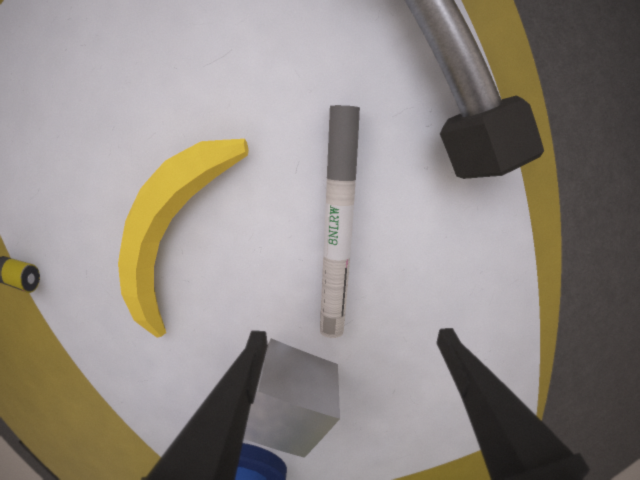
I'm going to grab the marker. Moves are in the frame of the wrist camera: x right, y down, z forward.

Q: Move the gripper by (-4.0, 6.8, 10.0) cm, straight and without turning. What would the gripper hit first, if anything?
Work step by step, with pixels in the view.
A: Path of the gripper's tip: (354, 339) to (279, 386)
Height above the table: 9.5 cm to 2.4 cm
After 11.5 cm, a finger hits the steel cube at (330, 416).
Answer: The steel cube

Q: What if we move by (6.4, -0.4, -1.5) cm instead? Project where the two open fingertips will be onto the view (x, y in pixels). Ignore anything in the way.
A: (463, 335) and (591, 318)

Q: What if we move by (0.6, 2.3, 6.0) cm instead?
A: (297, 346) and (406, 344)

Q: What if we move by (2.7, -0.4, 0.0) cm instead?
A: (345, 327) and (501, 319)

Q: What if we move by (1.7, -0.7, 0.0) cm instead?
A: (316, 320) and (480, 314)

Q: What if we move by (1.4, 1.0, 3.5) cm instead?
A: (309, 337) and (436, 333)

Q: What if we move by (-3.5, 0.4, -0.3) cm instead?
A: (172, 346) and (340, 355)

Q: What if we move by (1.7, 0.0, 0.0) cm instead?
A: (315, 339) and (477, 332)
